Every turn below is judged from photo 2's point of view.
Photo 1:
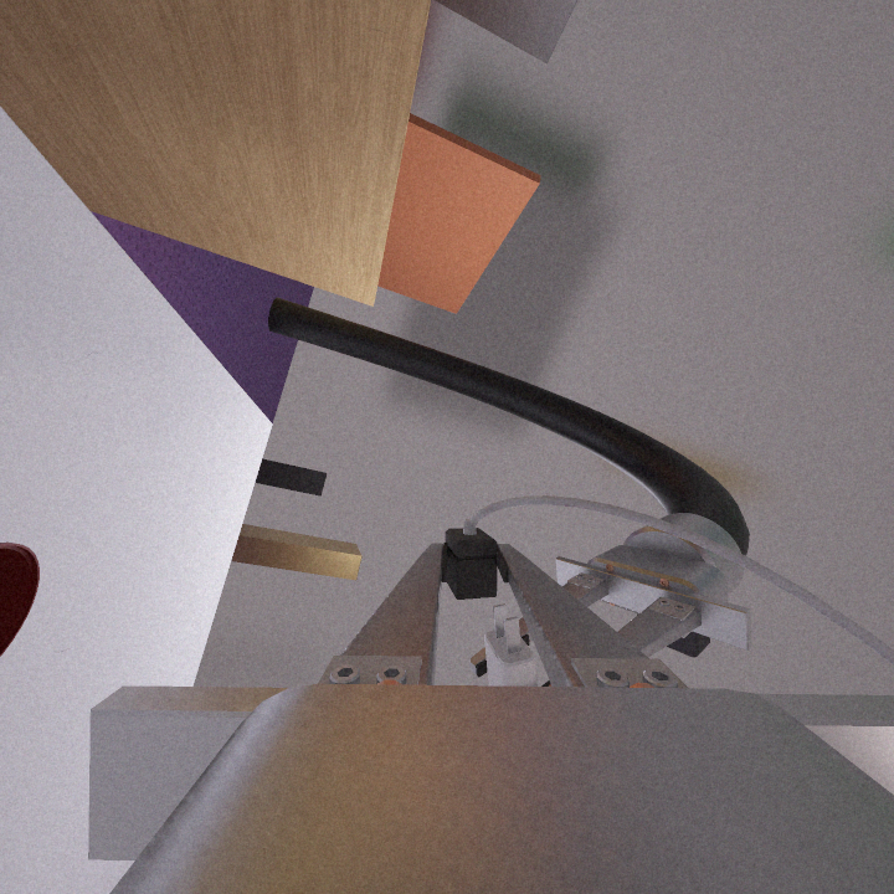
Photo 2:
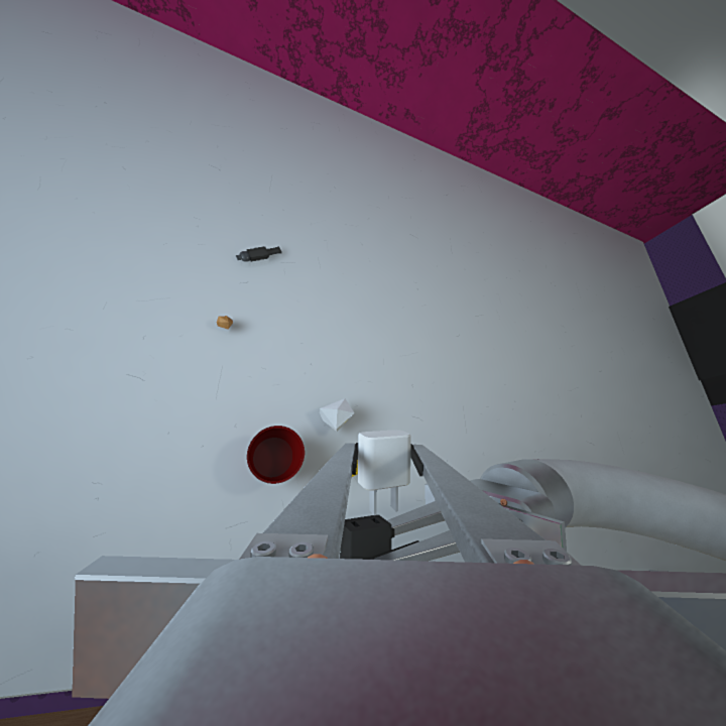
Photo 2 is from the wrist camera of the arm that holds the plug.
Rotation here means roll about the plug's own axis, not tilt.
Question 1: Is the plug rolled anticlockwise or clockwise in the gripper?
anticlockwise
